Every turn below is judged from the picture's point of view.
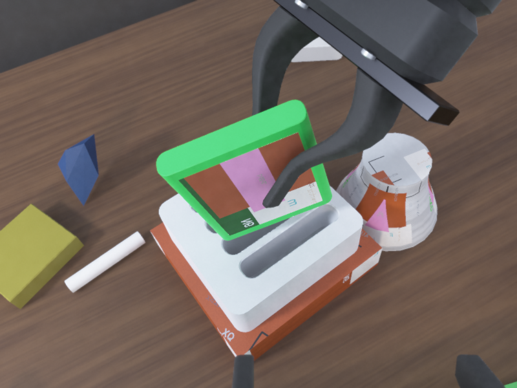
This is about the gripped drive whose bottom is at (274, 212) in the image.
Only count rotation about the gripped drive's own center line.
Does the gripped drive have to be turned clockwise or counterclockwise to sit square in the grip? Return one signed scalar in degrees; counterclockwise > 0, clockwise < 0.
+20
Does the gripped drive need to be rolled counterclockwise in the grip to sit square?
yes
